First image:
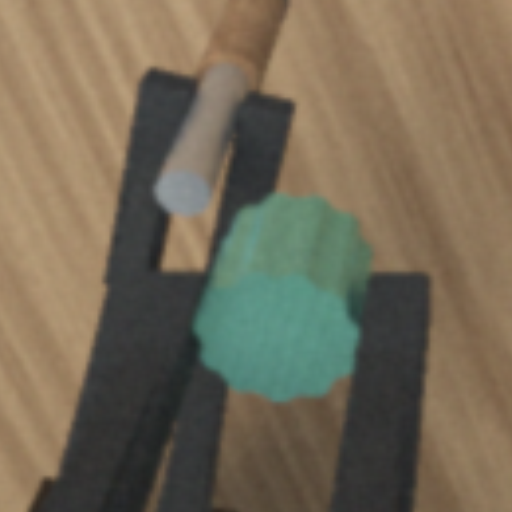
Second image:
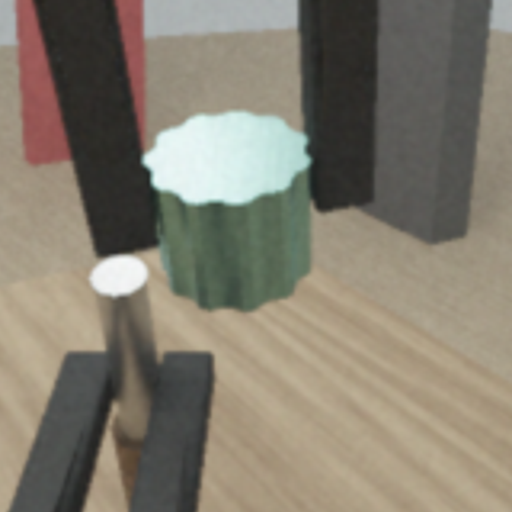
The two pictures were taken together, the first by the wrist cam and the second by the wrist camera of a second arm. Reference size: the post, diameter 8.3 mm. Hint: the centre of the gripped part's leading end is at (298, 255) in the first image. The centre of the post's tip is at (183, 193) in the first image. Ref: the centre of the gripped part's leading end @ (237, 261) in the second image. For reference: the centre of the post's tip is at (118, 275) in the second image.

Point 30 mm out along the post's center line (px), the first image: (130, 327)
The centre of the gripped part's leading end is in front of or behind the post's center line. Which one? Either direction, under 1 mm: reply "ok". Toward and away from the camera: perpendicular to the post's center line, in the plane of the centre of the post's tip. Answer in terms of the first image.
Behind
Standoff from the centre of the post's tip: 5.3 mm
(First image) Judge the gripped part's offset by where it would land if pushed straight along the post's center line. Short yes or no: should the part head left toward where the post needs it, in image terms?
Yes
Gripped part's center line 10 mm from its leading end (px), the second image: (233, 207)
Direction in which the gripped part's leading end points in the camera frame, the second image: [0.02, 0.81, 0.58]
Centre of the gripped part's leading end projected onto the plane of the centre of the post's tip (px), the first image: (303, 234)
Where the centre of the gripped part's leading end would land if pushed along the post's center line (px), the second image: (239, 287)
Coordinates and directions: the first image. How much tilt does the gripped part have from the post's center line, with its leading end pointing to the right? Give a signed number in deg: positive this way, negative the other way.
1
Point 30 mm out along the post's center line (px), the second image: (90, 108)
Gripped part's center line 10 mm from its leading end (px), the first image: (288, 297)
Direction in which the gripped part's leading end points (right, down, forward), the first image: [0.01, -0.45, 0.89]
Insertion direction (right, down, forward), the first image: [-0.01, -0.47, 0.88]
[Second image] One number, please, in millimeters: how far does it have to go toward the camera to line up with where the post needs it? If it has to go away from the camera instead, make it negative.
-6.3 mm
